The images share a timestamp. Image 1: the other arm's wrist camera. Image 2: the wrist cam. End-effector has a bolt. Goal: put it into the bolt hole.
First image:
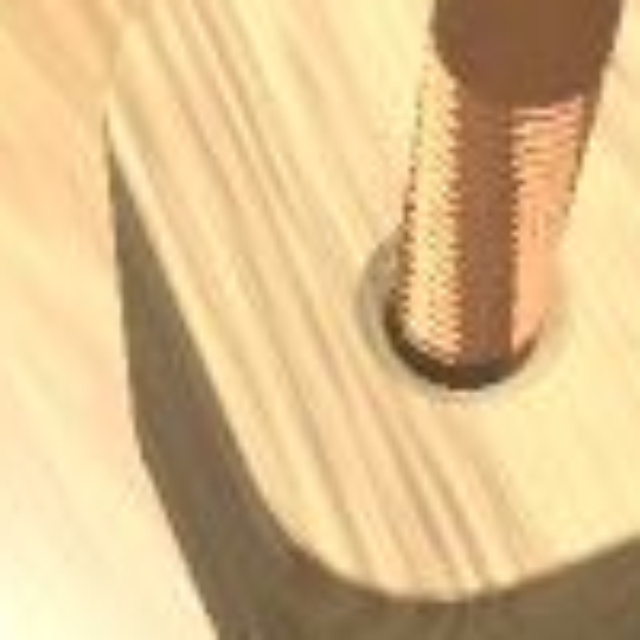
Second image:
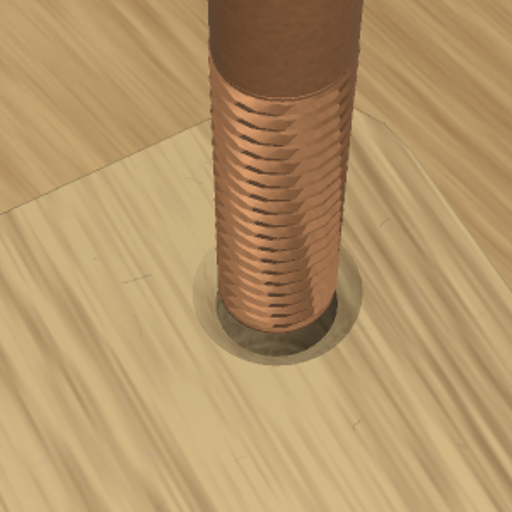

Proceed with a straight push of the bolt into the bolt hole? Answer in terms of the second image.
Yes. It's lined up and straight, so guide it straight in.
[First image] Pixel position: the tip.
(467, 298)
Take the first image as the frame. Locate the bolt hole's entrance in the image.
(465, 306)
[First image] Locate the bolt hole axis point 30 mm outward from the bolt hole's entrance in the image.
(513, 43)
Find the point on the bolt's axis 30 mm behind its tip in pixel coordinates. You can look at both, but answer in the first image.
(522, 33)
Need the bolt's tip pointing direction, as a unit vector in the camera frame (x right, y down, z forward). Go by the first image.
[-0.04, 0.58, 0.82]
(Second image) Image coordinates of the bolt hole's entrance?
(277, 291)
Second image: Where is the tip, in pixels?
(276, 284)
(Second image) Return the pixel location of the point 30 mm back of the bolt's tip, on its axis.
(283, 41)
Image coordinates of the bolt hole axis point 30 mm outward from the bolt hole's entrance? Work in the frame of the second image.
(289, 52)
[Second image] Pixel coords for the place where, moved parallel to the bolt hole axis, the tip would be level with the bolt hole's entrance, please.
(276, 291)
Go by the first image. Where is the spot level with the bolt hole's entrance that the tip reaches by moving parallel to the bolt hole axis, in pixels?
(466, 306)
